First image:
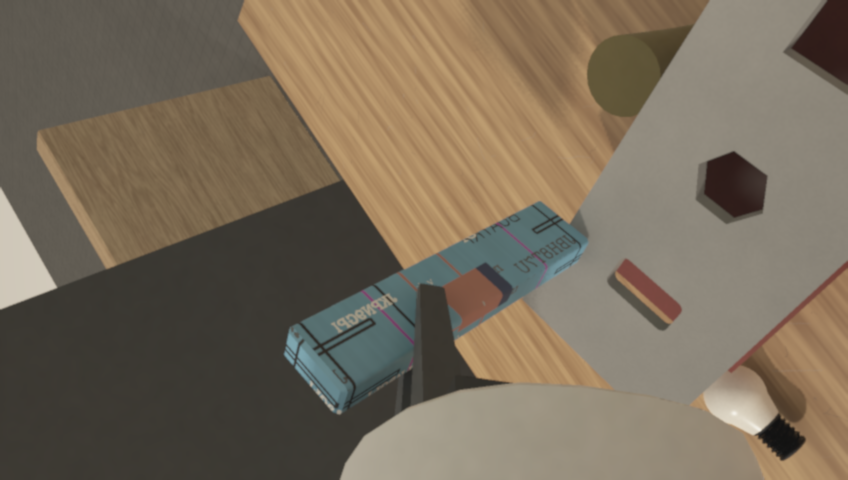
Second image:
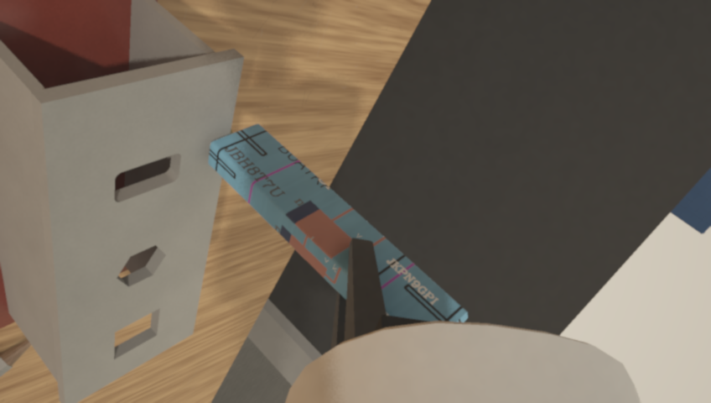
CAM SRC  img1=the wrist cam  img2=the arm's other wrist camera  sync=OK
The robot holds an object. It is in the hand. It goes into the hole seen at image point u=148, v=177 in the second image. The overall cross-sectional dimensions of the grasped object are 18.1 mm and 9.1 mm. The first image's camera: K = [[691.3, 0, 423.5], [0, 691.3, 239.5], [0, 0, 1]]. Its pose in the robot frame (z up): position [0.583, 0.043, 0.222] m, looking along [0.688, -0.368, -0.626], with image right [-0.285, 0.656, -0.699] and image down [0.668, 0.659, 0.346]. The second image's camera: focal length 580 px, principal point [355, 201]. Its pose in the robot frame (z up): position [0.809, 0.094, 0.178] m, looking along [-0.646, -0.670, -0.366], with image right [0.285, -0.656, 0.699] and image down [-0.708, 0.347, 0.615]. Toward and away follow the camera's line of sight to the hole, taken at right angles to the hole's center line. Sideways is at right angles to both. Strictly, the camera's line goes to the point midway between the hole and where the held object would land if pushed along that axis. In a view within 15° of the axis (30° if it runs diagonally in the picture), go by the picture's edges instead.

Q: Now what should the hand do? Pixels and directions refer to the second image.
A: Twist the object 3° clockwise, as seen from its tail end. Move the object 23.5 mm toward the bottom of the picture and 14.6 mm toward the viewer. Then push it straight in.
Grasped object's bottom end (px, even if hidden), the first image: [559, 230]
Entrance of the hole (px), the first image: [643, 294]
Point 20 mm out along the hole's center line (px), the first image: [600, 328]
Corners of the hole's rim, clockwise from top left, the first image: [623, 255], [685, 308], [662, 333], [604, 281]
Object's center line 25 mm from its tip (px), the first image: [501, 263]
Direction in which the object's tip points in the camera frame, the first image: [0.70, -0.34, 0.63]
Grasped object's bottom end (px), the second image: [232, 141]
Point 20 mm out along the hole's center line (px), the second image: [193, 224]
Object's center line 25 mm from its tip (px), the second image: [287, 194]
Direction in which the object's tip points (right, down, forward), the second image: [-0.70, -0.62, 0.36]
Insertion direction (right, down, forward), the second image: [-0.70, -0.61, 0.37]
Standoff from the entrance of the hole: 0.2 mm
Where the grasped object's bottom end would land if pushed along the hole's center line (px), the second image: [231, 141]
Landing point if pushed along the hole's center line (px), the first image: [559, 230]
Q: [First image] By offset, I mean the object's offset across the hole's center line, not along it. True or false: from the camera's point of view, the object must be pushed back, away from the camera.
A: False
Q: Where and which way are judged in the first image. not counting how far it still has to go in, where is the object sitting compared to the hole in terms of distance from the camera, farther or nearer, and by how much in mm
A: farther, 10.0 mm
